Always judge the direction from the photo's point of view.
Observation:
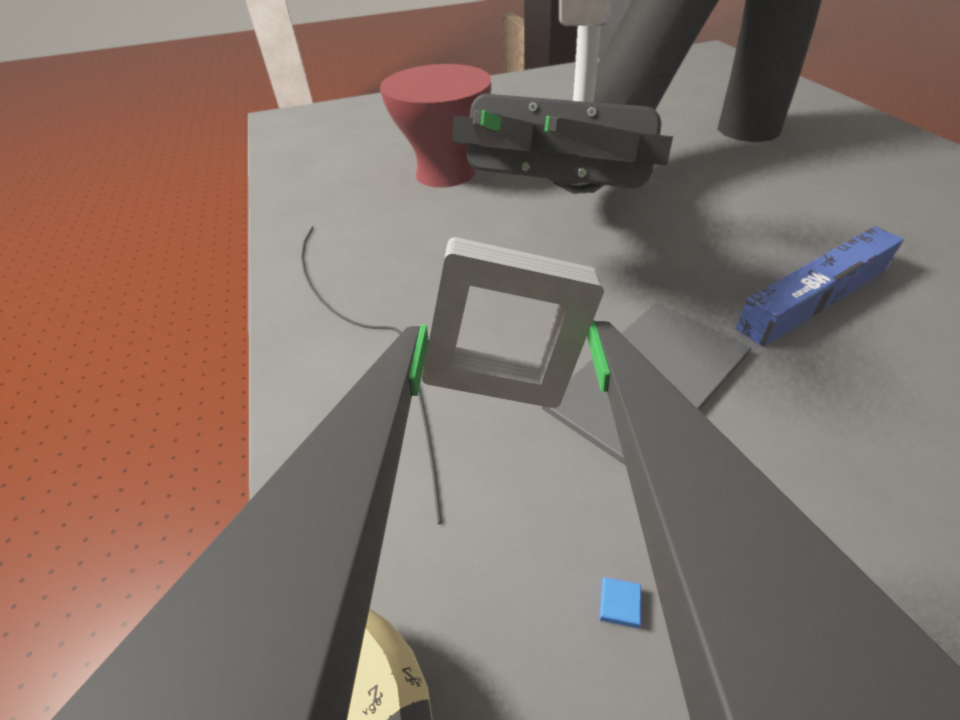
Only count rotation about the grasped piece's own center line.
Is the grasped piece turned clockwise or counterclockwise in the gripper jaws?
clockwise

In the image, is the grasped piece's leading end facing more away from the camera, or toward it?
away
